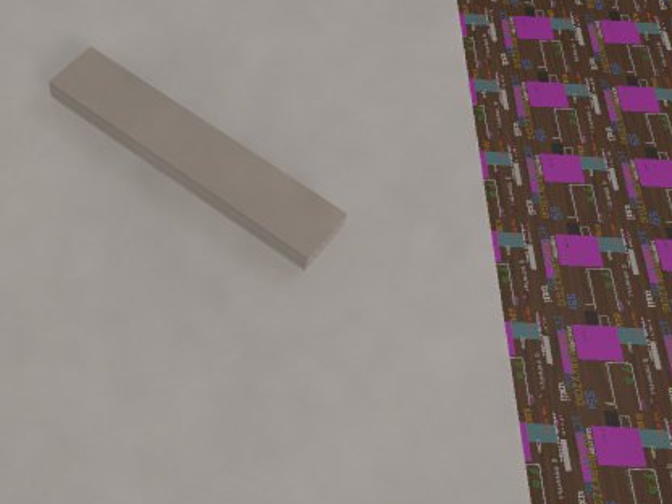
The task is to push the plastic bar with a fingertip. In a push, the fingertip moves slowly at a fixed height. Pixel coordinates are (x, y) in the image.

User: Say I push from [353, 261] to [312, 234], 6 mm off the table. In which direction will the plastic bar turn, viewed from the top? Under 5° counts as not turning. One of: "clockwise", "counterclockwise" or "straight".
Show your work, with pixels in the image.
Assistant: In the image, it goes mostly left.
The center of mass is at [191, 151].
The push's line passes through the center of mass.
Pushing left, through the center of mass, slides it with almost no turn.
Answer: straight
